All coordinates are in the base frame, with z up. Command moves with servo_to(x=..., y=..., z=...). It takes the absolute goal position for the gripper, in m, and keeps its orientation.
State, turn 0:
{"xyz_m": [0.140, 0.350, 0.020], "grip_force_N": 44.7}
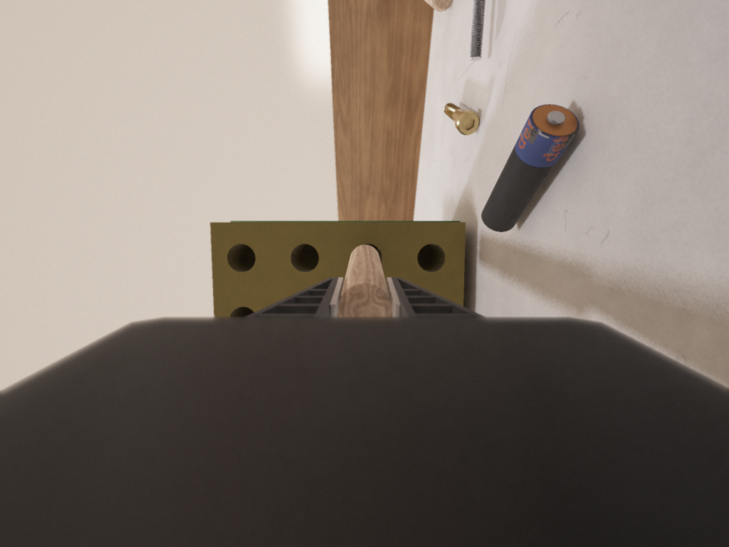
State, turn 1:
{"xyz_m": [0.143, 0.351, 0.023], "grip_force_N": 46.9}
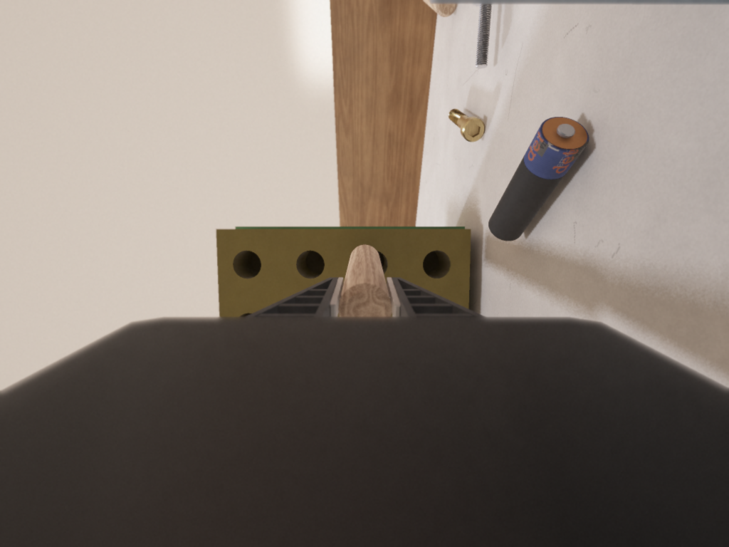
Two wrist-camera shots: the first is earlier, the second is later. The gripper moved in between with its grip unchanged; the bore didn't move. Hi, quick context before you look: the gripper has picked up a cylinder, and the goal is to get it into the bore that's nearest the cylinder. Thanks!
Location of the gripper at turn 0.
[0.140, 0.350, 0.020]
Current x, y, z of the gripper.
[0.143, 0.351, 0.023]
